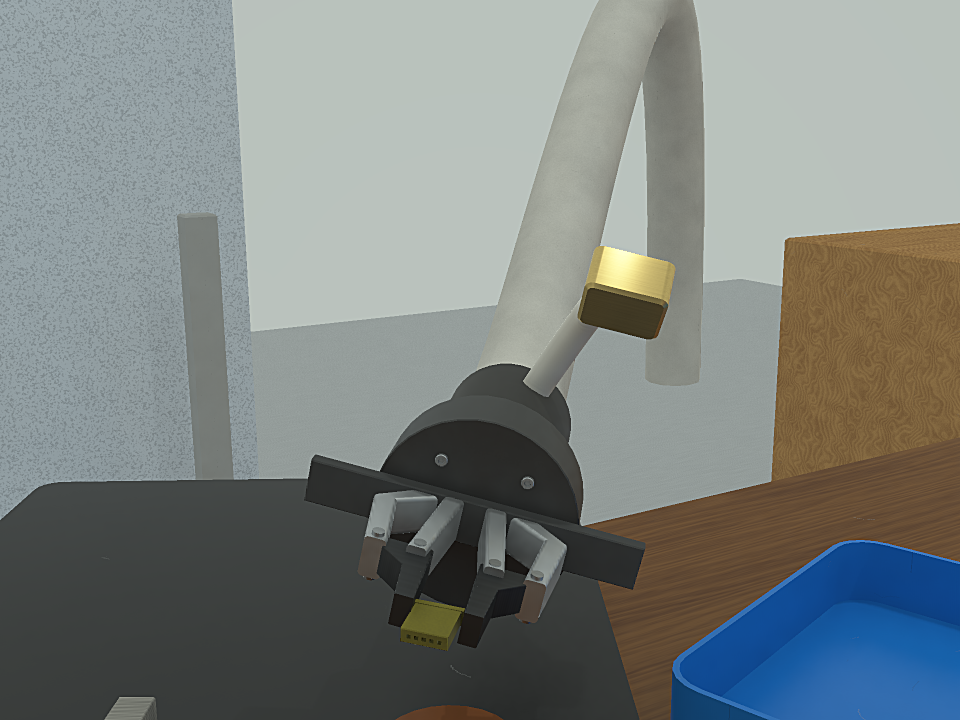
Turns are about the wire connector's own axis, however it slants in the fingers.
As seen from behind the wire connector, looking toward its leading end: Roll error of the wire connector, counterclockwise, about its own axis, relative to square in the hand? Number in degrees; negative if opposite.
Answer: -8
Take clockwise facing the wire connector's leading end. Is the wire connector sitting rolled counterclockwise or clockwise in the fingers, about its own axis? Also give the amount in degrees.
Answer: 8° counterclockwise
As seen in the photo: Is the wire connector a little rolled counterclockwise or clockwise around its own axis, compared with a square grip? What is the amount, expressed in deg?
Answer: 8° counterclockwise
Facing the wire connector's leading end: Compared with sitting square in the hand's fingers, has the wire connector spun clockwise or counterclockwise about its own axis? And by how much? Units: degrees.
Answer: 8° counterclockwise
